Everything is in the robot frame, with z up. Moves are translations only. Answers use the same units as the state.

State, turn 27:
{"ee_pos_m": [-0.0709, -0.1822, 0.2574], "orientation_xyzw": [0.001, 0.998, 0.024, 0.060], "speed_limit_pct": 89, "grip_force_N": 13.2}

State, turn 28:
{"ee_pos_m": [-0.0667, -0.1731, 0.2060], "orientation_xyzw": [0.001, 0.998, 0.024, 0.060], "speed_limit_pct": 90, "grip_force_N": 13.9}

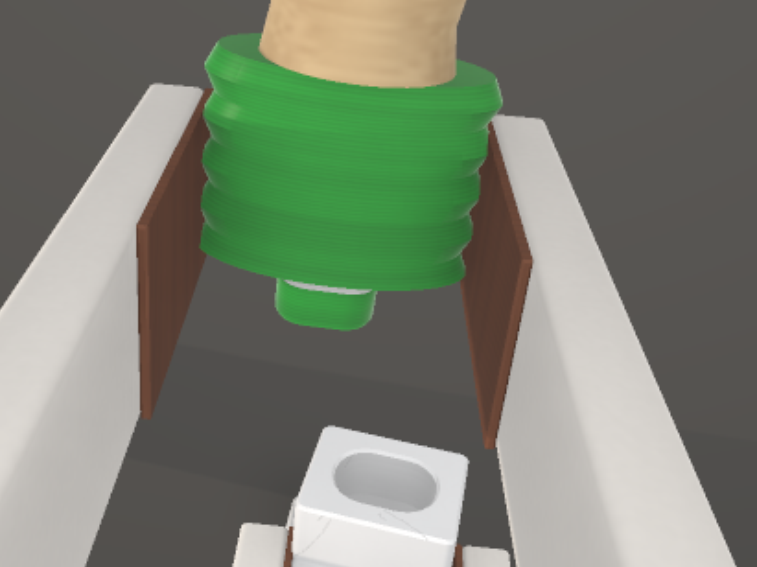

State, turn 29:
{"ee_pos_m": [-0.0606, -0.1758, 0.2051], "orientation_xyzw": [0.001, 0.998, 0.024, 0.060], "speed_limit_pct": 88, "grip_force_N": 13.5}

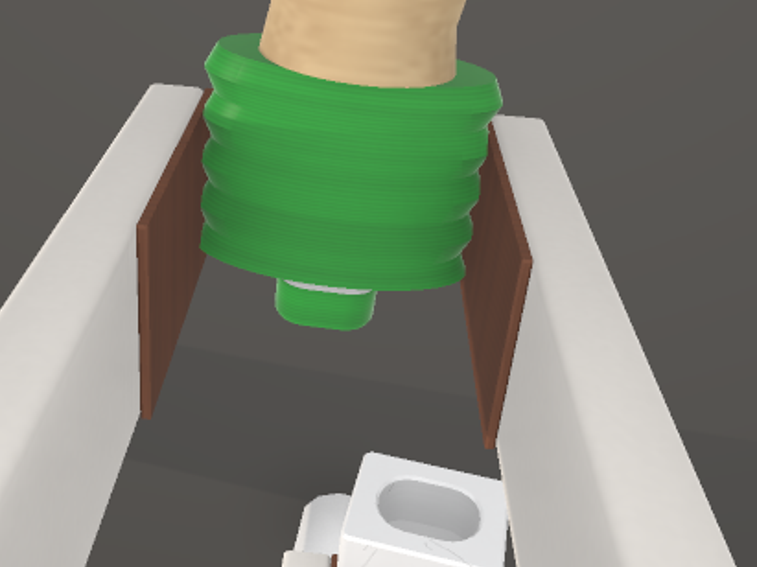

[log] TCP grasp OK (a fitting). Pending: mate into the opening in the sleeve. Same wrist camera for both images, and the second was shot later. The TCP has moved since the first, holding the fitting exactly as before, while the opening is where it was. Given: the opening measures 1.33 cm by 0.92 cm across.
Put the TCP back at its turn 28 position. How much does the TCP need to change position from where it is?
[-0.0061, 0.0027, 0.0009]
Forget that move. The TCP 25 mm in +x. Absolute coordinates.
[-0.0356, -0.1758, 0.2051]
